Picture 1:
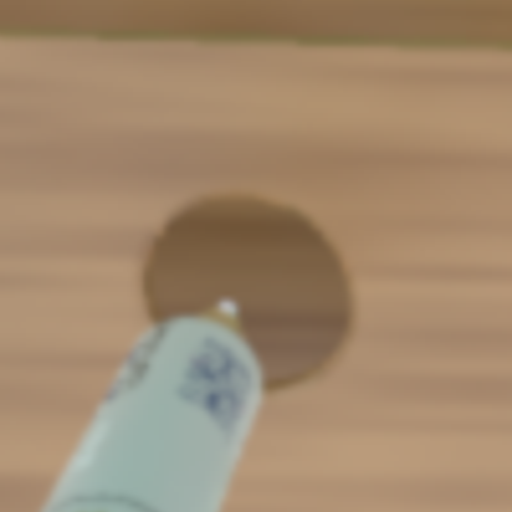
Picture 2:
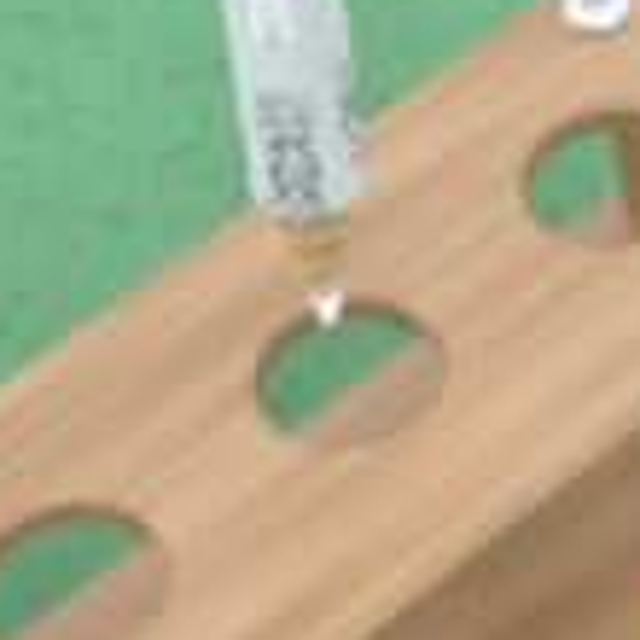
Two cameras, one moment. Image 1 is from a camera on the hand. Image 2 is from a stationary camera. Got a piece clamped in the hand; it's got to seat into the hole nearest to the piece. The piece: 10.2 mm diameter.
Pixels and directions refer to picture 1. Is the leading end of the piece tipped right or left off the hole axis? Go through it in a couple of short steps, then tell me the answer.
Leading end at (227, 308)
30 mm back along its center line: (172, 427)
If it were straight, that would be at (140, 432)
The difference has a component of 32.6 px right
At about 13.71 px/mm, that's 32.6 / 13.71 = 2.4 mm
Its rear end leans asin(2.4 / 30) = 5° that way, so its leading end points left
Answer: left
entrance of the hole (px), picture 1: (245, 298)
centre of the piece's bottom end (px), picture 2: (329, 321)
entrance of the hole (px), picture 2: (347, 369)
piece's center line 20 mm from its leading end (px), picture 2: (307, 172)
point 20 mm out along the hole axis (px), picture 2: (315, 233)
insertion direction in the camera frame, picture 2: [0.01, 0.65, 0.76]
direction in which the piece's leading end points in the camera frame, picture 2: [-0.03, 0.69, 0.72]
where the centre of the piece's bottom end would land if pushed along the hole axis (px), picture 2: (339, 363)
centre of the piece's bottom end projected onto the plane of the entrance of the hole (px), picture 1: (243, 286)
